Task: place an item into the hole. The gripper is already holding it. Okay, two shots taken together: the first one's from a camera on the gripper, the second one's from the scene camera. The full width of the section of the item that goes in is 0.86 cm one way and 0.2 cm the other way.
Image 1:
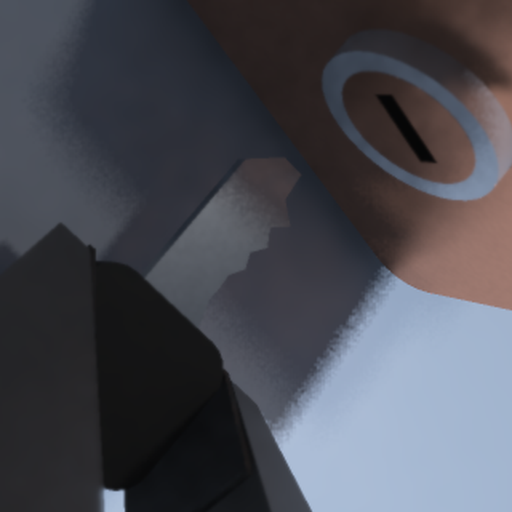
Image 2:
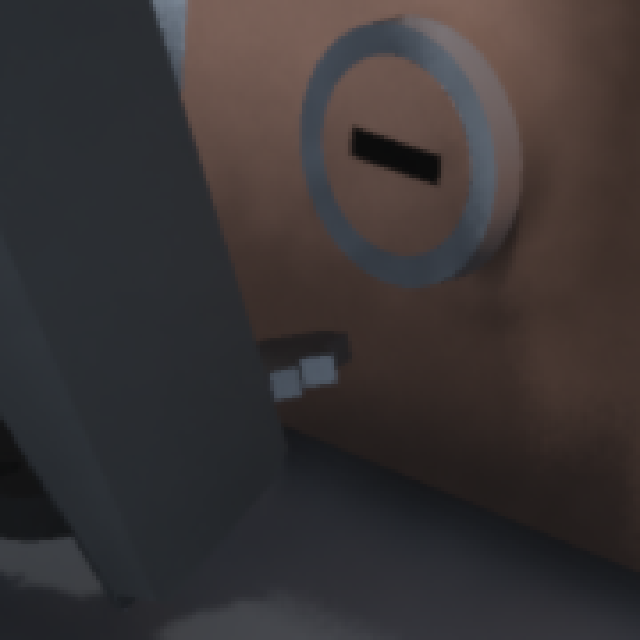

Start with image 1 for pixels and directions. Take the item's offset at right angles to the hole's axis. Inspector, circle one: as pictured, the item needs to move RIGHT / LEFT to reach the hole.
Right
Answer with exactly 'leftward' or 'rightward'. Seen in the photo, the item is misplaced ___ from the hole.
leftward
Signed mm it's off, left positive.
7 mm
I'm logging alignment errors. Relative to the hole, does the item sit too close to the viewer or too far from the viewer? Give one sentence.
It sits too far from the viewer.
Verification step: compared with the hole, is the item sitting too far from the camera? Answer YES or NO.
YES
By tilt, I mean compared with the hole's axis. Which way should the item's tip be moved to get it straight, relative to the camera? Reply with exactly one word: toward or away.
away
